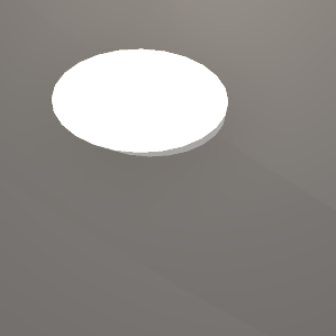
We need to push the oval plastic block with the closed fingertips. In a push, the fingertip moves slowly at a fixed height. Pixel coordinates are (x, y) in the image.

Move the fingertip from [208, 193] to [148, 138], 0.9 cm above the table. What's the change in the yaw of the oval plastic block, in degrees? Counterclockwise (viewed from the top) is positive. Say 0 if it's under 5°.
-10
